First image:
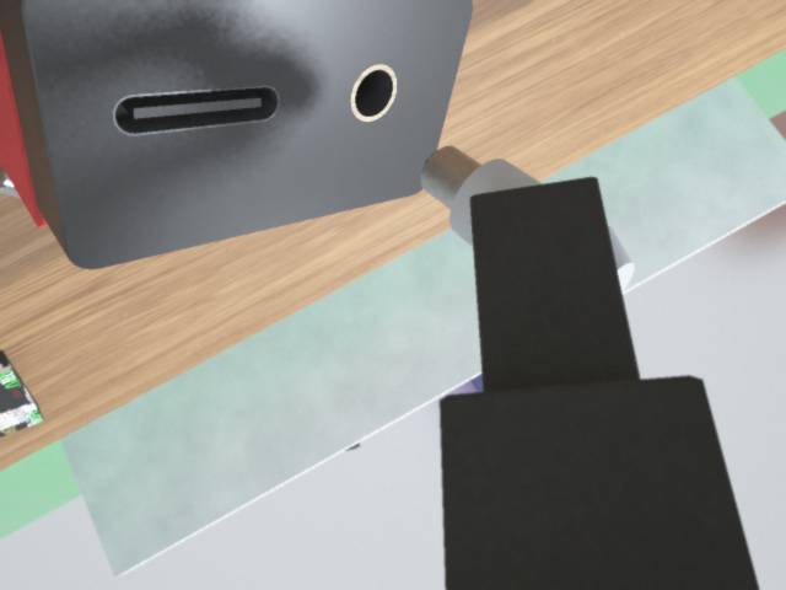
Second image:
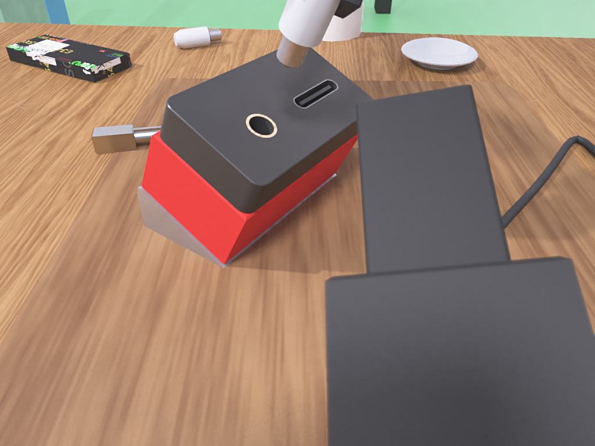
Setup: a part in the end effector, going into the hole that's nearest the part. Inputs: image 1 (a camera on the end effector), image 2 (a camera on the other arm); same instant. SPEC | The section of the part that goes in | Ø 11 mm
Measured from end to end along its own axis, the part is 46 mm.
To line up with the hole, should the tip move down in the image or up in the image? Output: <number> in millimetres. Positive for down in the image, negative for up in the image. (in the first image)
-5.7
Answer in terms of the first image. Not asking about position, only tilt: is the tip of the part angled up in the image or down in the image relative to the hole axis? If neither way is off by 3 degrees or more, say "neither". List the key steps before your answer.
Tip at [435, 166]
10 mm back along its center line: [467, 188]
If it were straight, that would be at [467, 188]
The difference has a component of 0.3 px down in the image
At about 5.0 px/mm, that's 0.3 / 5.0 = 0.1 mm
Its tail end leans asin(0.1 / 10) = 1° that way, so its tip points up in the image
So: neither
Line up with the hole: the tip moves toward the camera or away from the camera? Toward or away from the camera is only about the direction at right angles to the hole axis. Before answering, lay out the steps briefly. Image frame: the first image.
The first image: tip at [435, 166], hole at [374, 93]
The second image: tip at [288, 61], hole at [261, 125]
Let g be the gap along the axis, d the offset away from the first image's camera, and s the offset downward in the first image
s ≈ 5.7 mm
In the first image it looks 18.7 mm out along the axis: 0.71 g + 0.71 d - 0.02 s = 18.7
In the second image it looks 27.5 mm out along the axis: 0.76 g - 0.38 d + 0.52 s = 27.5
Solving: g = 30.4 mm, d = -3.9 mm
So: away
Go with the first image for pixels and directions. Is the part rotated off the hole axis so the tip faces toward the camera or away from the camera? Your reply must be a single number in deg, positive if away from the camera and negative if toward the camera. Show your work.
Tip at [435, 166]
10 mm back along its center line: [467, 188]
If it were straight, that would be at [467, 188]
The difference has a component of 0.3 px away from the camera
At about 2.66 px/mm, that's 0.3 / 2.66 = 0.1 mm
Its tail end leans asin(0.1 / 10) = 1° that way, so its tip points toward the camera
So: -1
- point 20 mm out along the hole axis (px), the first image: [427, 128]
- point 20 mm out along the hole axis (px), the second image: [276, 91]
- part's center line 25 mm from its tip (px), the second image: [311, 6]
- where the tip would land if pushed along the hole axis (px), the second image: [264, 116]
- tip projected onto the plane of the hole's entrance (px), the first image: [352, 108]
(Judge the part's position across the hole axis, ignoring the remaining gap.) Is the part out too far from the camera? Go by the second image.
Yes
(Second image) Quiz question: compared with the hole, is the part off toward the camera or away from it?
Away from it
